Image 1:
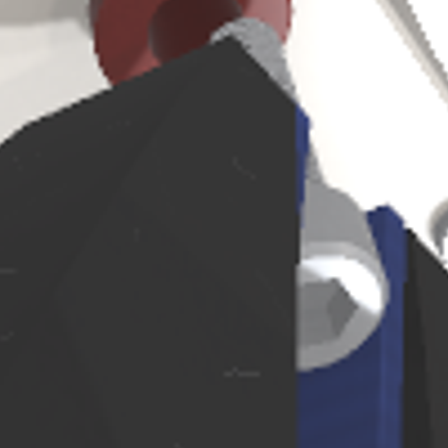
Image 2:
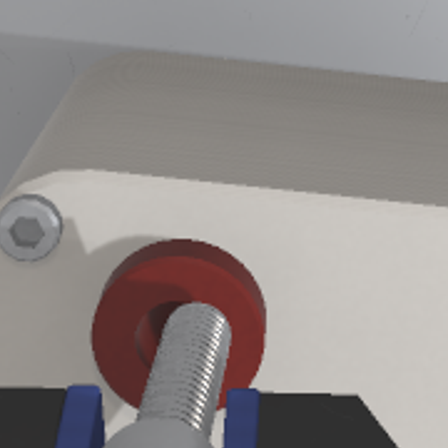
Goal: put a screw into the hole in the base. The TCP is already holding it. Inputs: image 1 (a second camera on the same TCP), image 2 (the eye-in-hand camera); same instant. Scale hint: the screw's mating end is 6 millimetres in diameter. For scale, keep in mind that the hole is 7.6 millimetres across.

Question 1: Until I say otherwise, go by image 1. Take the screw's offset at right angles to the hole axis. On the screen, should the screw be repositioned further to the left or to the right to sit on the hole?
It should be repositioned further to the left.
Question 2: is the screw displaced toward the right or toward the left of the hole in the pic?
toward the right
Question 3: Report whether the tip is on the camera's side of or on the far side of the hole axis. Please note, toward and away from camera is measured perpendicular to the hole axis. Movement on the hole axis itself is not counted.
far side
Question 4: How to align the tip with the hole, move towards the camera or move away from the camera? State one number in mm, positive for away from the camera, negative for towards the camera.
-1.1
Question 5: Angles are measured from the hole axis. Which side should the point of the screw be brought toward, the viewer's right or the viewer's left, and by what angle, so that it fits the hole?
The viewer's left, 2°
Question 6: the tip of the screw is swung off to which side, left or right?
right
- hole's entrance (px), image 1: (195, 29)
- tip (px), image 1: (242, 50)
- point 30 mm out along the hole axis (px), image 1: (279, 324)
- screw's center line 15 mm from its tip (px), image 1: (278, 180)
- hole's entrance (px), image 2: (177, 341)
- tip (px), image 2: (197, 332)
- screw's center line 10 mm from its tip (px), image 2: (182, 394)
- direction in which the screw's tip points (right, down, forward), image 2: [0.05, -0.15, 0.99]
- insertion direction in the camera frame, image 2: [0.01, -0.14, 0.99]
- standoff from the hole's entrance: 3.0 mm
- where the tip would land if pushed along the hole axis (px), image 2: (200, 316)
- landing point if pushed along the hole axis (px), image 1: (235, 27)
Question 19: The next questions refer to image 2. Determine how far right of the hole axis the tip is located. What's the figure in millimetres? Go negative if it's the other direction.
1.6
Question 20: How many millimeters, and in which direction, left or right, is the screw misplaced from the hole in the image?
1.6 mm, right
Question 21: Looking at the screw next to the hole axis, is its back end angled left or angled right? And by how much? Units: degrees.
2° left
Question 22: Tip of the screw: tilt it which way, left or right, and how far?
2° to the left
